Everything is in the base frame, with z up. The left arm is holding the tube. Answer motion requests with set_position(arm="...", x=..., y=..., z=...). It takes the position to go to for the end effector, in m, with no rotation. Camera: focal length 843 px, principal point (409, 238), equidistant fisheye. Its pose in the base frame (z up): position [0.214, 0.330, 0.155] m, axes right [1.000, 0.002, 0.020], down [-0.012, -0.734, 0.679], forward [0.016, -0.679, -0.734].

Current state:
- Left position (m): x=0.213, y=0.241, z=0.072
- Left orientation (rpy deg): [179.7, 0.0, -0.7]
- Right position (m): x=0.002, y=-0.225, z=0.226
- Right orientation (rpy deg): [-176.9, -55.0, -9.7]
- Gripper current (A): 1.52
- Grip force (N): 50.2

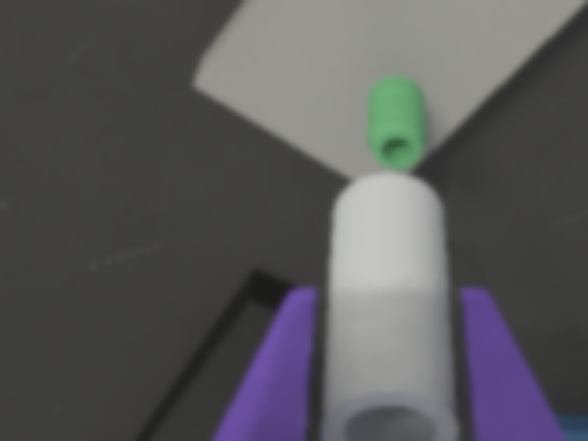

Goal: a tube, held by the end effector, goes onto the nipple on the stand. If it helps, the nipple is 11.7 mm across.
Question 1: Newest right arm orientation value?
[-176.9, -55.0, -9.7]
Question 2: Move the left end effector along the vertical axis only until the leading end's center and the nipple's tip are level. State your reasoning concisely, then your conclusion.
Now at x=0.213, y=0.241, z=0.072
Move by x=0.000, y=0.000, z=-0.024
x: 0.213 + 0.000 = 0.213
y: 0.241 + 0.000 = 0.241
z: 0.072 - 0.024 = 0.048
Final answer: set_position(arm="left", x=0.213, y=0.241, z=0.048)
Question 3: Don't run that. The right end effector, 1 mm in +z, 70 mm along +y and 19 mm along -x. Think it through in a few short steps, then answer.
Now at x=0.002, y=-0.225, z=0.226
Move by x=-0.019, y=0.070, z=0.001
x: 0.002 - 0.019 = -0.017
y: -0.225 + 0.070 = -0.155
z: 0.226 + 0.001 = 0.227
Final answer: set_position(arm="right", x=-0.017, y=-0.155, z=0.227)
